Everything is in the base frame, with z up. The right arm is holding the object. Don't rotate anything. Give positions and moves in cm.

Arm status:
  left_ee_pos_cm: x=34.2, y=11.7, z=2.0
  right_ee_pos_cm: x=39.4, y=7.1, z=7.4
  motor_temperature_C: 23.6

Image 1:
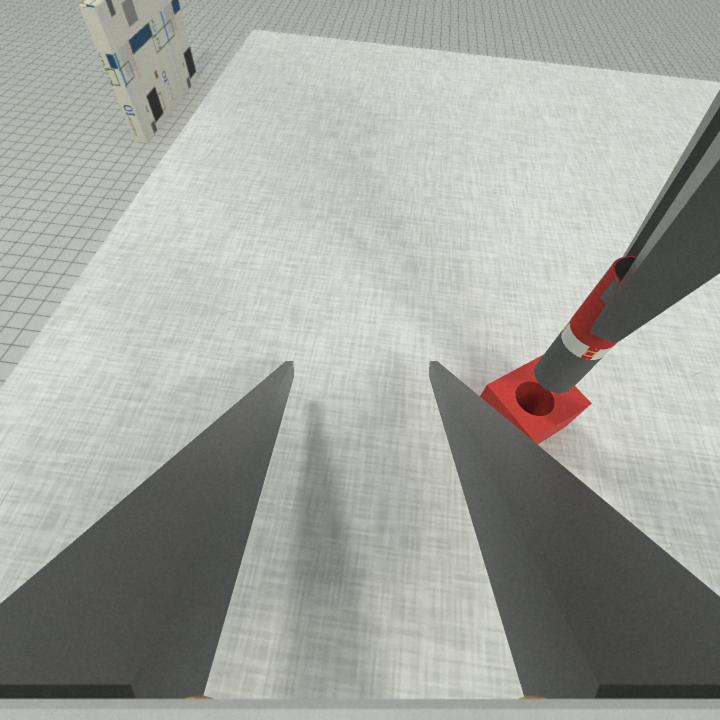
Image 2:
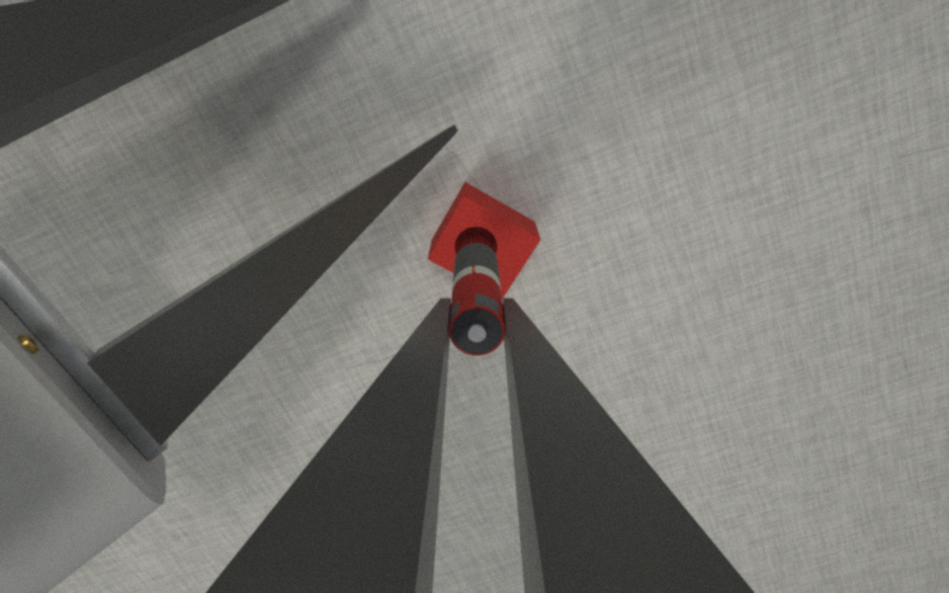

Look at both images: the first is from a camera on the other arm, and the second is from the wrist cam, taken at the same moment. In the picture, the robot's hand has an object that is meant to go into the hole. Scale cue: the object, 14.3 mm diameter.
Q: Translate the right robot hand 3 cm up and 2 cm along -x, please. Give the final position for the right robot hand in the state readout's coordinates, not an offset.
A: x=37.4, y=7.1, z=10.4
